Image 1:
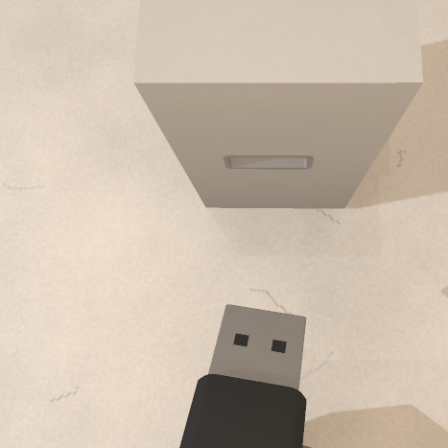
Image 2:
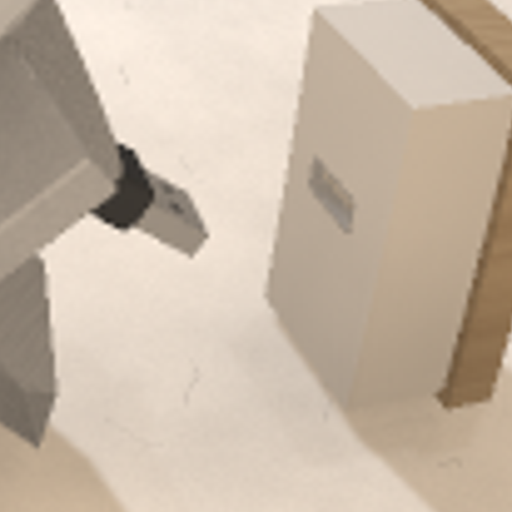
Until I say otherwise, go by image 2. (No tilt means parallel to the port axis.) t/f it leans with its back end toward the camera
true
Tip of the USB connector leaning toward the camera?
No
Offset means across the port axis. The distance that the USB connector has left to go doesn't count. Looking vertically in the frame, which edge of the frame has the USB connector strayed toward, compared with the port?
The bottom edge
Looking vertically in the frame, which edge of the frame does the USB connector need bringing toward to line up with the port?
The top edge
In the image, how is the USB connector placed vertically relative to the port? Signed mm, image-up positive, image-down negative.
-1.2 mm
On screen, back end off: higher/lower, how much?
Higher, 31°
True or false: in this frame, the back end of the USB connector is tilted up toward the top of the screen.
True
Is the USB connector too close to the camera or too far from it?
Too far
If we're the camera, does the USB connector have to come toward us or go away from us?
toward us
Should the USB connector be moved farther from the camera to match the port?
No
